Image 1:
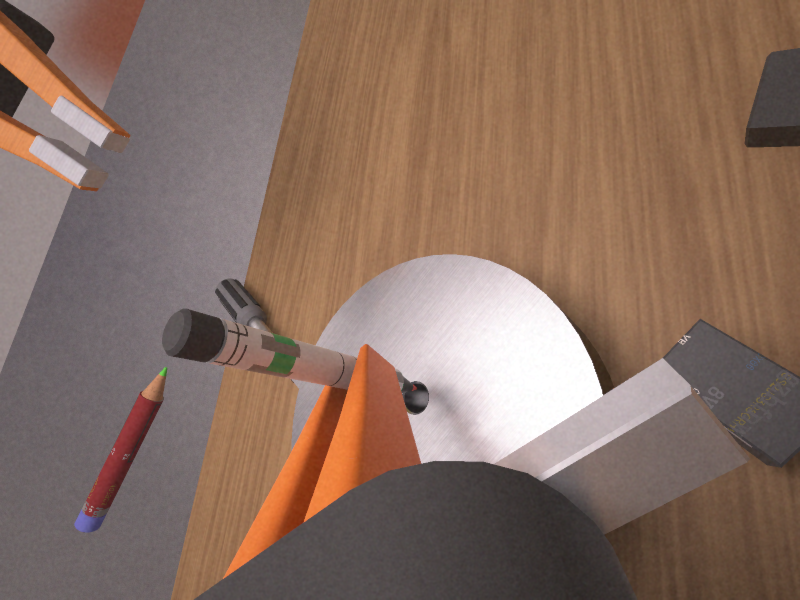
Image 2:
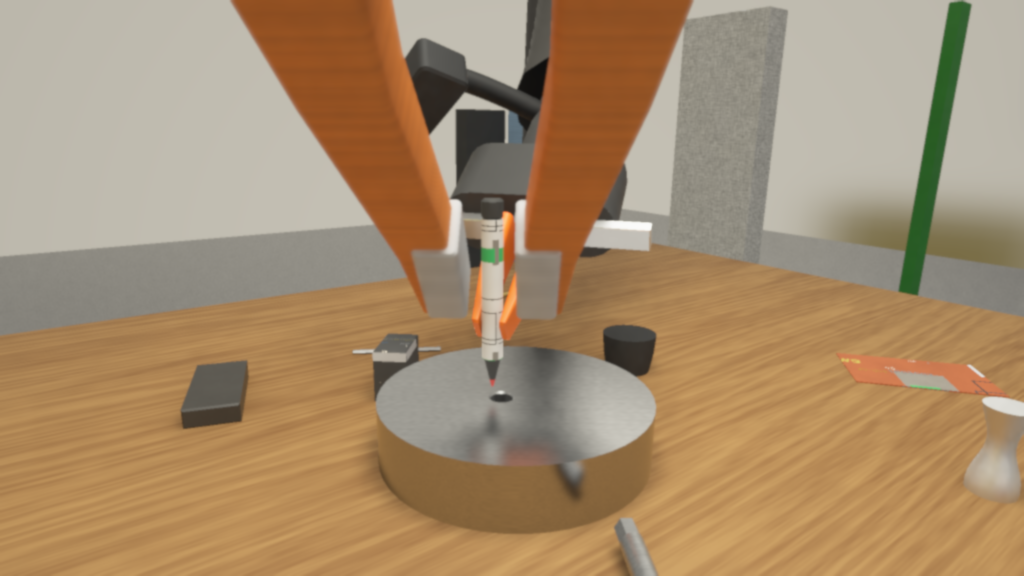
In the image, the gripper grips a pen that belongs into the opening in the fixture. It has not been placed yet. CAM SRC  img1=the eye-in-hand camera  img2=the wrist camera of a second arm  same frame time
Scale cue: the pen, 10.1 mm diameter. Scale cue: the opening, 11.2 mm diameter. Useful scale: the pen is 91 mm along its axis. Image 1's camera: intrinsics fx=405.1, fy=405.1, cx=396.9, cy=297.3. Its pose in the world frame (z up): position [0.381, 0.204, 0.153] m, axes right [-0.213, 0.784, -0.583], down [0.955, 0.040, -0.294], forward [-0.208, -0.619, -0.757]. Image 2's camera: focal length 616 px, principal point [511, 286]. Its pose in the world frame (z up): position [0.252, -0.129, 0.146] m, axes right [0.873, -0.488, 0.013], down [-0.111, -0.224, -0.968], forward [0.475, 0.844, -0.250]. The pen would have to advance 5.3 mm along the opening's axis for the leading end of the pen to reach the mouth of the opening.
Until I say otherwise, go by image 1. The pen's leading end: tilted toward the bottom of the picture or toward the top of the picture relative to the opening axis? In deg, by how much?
0 degrees

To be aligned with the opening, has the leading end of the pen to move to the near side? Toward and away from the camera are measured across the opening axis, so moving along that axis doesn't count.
No

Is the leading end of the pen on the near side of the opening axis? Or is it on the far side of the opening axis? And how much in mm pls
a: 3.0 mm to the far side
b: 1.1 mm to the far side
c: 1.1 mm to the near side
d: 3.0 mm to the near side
d

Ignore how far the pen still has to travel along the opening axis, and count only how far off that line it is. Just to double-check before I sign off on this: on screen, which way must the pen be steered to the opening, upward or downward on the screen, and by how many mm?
Downward, 3.5 mm

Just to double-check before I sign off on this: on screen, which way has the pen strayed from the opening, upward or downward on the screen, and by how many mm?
Upward, 3.5 mm
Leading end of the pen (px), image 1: [415, 388]
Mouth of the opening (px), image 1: [415, 397]
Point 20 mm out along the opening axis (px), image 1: [383, 391]
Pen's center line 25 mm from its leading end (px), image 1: [373, 378]
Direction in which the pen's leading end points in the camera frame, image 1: [0.58, 0.30, 0.76]
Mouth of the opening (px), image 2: [501, 396]
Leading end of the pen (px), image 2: [492, 385]
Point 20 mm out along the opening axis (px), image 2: [501, 358]
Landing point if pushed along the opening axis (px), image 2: [492, 396]
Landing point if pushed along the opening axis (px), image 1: [423, 390]
